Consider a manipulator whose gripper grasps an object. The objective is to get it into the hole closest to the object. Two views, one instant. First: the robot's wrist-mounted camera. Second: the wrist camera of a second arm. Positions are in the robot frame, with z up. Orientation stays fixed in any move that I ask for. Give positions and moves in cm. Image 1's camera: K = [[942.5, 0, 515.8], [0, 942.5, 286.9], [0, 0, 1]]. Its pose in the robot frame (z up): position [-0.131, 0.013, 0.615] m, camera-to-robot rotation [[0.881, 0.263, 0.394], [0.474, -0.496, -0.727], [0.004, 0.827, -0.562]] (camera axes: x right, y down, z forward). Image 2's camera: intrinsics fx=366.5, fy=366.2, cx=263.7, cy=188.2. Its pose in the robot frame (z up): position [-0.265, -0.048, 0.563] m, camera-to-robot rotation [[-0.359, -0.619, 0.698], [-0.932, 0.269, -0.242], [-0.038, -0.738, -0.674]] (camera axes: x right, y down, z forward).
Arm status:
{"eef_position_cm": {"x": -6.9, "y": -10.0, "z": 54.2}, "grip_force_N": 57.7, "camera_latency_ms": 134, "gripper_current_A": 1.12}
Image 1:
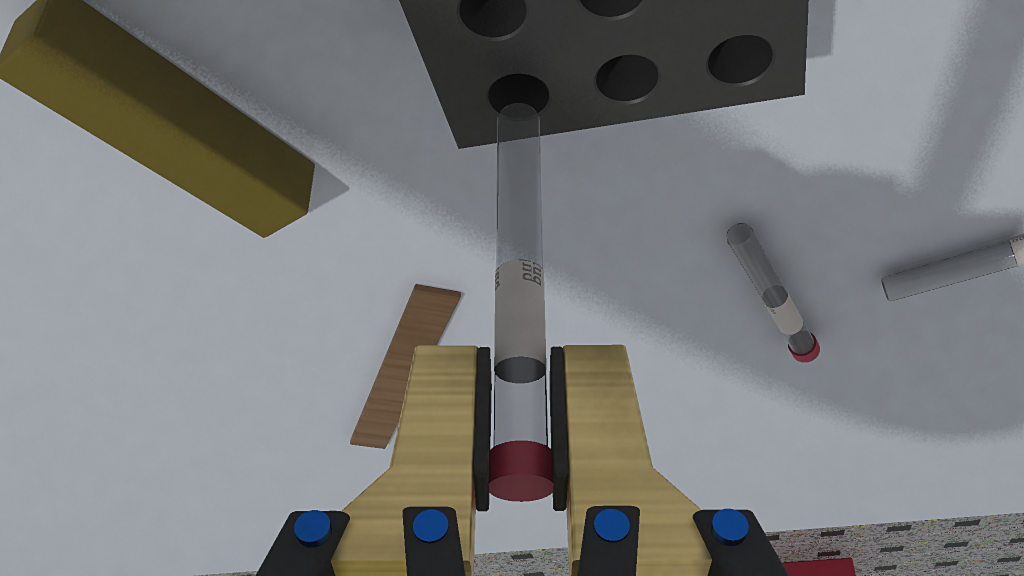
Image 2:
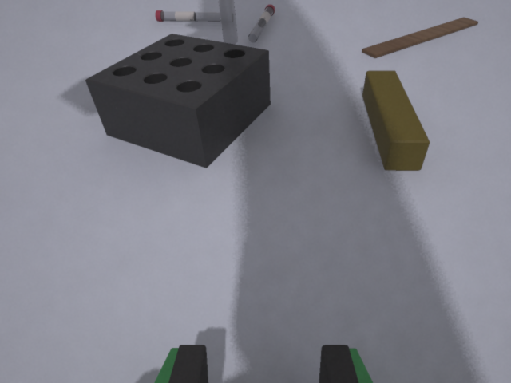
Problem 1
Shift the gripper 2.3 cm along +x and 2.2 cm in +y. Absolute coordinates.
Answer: {"x": -4.6, "y": -7.8, "z": 54.2}
